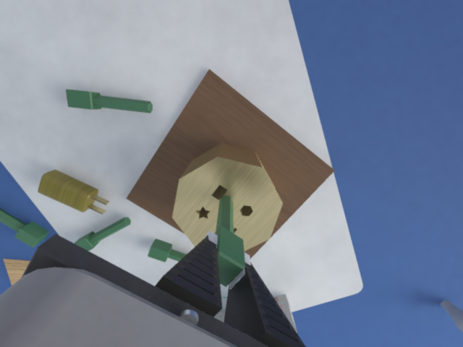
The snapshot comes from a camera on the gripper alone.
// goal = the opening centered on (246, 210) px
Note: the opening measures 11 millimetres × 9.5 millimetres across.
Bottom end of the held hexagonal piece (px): (226, 201)
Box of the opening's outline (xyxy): [240, 205, 252, 216]
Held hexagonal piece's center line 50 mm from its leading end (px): (224, 241)
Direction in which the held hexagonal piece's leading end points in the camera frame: [0.00, -0.32, 0.95]
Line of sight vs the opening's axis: 29°
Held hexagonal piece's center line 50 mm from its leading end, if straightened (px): (224, 241)
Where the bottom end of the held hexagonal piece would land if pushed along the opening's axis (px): (226, 199)
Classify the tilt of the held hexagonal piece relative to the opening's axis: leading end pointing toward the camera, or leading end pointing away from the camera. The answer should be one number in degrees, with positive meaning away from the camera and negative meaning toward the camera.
0
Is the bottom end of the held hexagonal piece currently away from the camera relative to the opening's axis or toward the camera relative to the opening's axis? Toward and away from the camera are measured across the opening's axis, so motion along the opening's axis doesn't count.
Toward
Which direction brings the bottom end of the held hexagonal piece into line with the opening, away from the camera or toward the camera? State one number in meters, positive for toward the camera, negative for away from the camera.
-0.0111
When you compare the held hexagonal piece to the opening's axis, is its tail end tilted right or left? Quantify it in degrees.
0°
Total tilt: 0°
